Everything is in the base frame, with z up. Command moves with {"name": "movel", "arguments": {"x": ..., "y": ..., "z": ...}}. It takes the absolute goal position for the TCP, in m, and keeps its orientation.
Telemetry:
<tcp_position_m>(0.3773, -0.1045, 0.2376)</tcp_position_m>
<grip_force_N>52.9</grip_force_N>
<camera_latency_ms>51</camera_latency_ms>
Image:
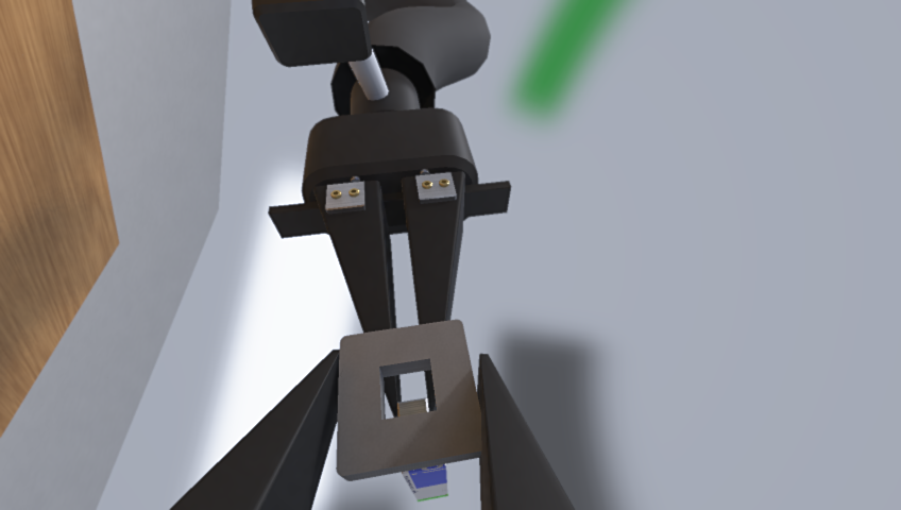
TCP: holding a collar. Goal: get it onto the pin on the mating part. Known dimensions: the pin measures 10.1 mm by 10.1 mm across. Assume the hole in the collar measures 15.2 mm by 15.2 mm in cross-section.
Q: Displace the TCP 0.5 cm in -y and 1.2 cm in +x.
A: {"name": "movel", "arguments": {"x": 0.3893, "y": -0.1095, "z": 0.2376}}
